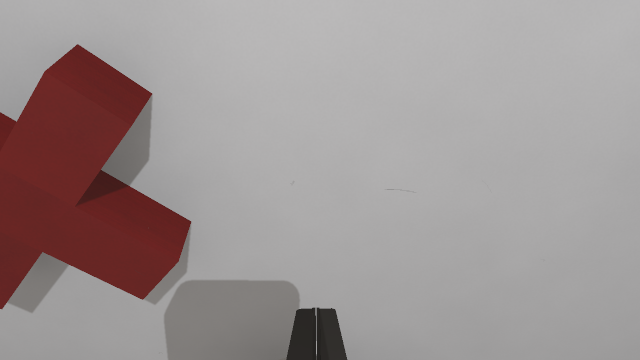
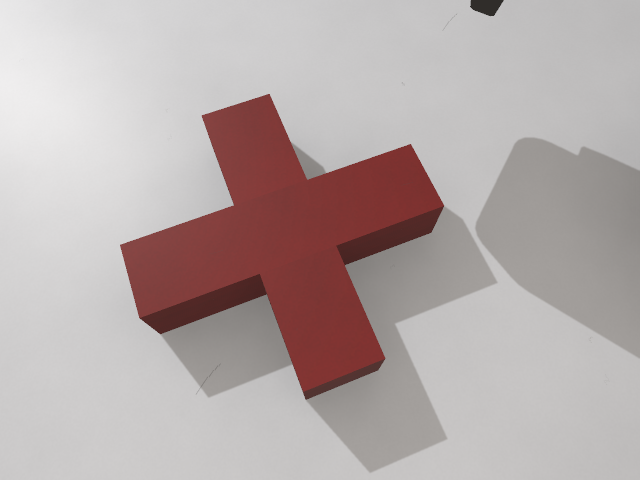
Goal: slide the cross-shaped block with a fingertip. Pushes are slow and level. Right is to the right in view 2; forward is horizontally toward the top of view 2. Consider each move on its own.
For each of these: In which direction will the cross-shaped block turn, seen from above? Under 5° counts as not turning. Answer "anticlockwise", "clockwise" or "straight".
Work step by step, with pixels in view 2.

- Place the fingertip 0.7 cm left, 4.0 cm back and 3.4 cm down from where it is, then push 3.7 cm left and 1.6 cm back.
Center of mass: (286, 238)
Path: (454, 163) to (352, 204)
Looking along the push, its line passes 0.3 cm right of the center of mass.
That leaves almost no lever to turn it.
Answer: straight

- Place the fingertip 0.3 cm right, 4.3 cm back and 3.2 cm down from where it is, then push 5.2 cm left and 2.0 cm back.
Center of mass: (286, 238)
Path: (483, 168) to (336, 221)
The line of the push goes through the center of mass.
That leaves almost no lever to turn it.
Answer: straight
